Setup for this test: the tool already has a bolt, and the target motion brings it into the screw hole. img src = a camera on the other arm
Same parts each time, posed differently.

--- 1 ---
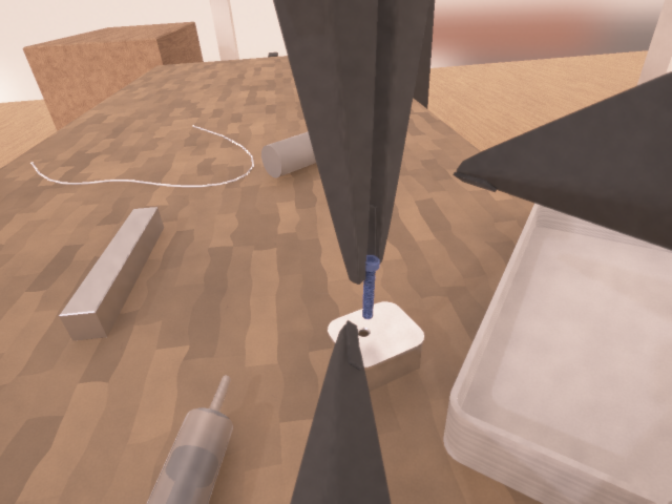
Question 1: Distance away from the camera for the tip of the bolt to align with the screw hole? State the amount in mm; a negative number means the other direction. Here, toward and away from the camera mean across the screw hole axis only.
1
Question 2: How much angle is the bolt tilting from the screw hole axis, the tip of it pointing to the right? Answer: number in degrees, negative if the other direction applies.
-3
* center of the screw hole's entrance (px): (363, 332)
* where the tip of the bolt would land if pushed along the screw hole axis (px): (367, 333)
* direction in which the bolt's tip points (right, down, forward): [0.00, 0.84, 0.54]

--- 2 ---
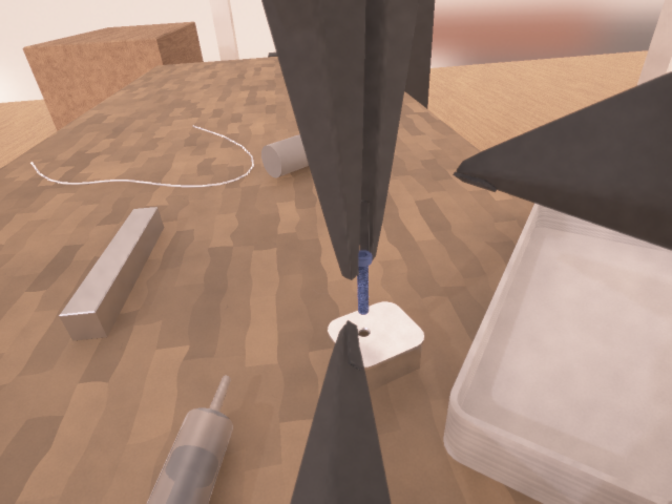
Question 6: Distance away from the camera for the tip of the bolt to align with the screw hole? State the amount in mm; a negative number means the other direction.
0
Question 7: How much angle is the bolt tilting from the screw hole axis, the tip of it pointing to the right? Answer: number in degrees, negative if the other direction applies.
0
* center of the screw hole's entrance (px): (363, 332)
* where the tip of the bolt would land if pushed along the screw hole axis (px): (363, 332)
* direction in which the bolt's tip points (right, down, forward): [0.05, 0.84, 0.54]

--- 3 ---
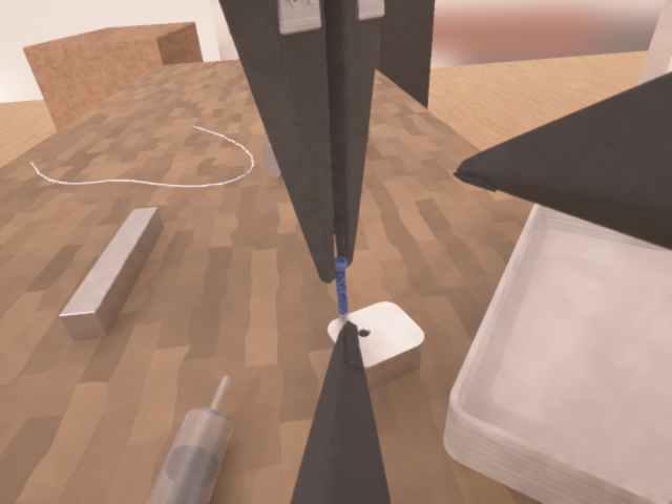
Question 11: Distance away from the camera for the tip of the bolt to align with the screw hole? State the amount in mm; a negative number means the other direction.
-14
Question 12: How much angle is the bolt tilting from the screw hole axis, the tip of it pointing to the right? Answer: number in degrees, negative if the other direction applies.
1
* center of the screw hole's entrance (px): (363, 332)
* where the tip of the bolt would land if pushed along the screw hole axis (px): (343, 313)
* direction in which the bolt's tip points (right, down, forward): [0.08, 0.84, 0.54]
